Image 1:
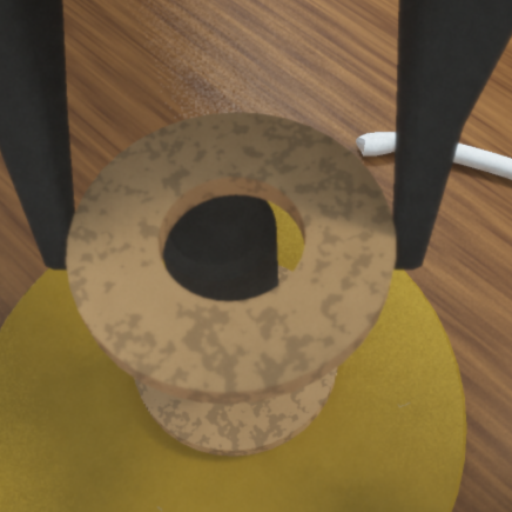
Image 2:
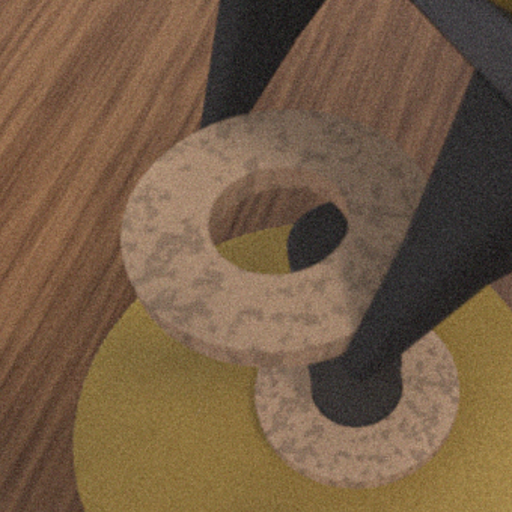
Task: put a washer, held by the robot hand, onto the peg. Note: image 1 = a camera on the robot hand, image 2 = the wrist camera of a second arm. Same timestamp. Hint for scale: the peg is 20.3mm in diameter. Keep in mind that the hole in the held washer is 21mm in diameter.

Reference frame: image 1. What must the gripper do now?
Shift the washer 2.1 mm left and 12.8 mm to the far side. Then push it straight on.

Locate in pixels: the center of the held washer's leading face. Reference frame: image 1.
(234, 252)

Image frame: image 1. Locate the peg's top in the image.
(216, 222)

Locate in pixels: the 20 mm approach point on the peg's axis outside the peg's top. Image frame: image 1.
(204, 147)

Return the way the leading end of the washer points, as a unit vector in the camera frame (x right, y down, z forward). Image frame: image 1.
[0.00, 0.54, 0.84]

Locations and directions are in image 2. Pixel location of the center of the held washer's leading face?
(282, 238)

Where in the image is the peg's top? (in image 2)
(344, 235)

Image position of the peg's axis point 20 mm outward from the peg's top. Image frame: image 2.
(336, 146)

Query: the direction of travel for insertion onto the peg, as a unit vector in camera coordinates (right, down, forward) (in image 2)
[0.03, 0.48, 0.87]

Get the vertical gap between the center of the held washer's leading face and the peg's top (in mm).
10.9 mm

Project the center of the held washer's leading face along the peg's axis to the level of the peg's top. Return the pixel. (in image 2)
(290, 282)

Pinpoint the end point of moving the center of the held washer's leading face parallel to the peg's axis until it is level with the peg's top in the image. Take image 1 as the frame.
(238, 287)
